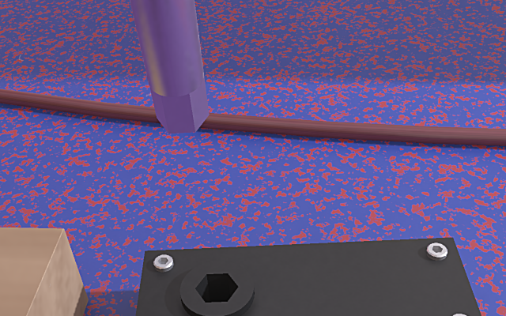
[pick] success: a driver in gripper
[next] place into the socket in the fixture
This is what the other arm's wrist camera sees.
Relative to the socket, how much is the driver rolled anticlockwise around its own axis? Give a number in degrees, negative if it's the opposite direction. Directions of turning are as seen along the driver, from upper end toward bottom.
0

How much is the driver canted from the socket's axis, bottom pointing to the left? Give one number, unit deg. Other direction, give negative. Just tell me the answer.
-1

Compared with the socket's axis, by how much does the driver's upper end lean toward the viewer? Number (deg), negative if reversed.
12

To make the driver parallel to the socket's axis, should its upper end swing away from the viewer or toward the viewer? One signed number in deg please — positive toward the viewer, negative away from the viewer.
-12
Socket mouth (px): [216, 287]
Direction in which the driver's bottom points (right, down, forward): [0.07, 0.57, 0.82]
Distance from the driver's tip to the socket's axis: 2 mm
